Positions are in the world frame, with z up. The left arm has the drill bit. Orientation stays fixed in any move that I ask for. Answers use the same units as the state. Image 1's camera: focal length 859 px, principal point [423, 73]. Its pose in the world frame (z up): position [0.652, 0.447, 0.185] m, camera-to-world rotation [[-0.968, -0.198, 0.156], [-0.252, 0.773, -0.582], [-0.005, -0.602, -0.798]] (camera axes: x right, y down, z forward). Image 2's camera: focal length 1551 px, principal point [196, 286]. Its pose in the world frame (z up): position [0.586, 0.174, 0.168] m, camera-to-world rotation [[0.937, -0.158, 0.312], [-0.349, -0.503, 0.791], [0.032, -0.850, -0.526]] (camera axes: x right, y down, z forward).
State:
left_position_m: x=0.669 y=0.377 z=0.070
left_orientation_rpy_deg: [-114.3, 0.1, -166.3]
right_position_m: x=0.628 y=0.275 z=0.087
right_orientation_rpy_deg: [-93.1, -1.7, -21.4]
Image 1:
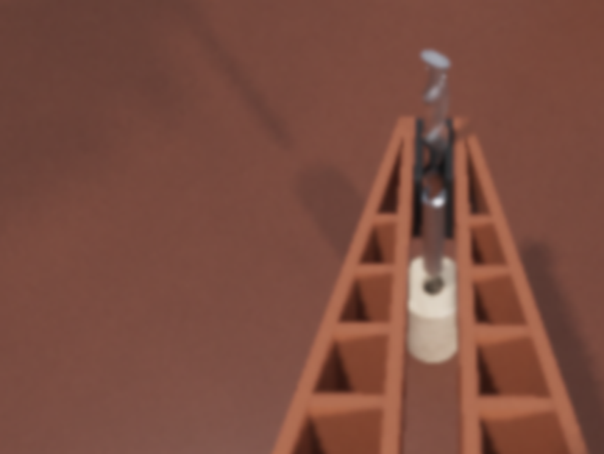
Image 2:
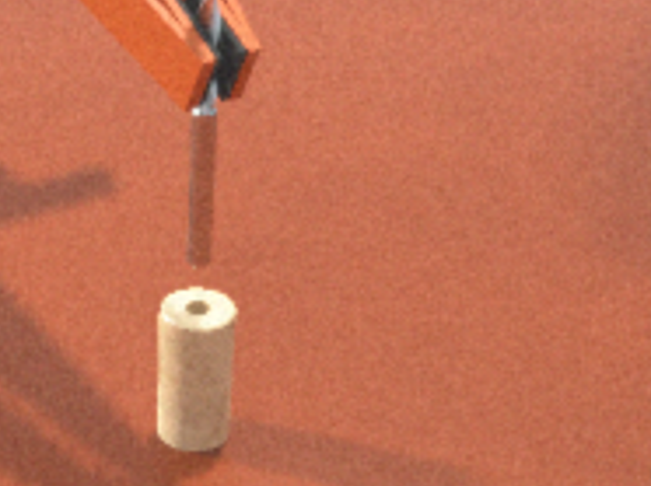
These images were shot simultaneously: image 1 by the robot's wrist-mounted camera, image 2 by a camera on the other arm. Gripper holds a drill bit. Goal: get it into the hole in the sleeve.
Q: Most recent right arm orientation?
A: [-93.1, -1.7, -21.4]
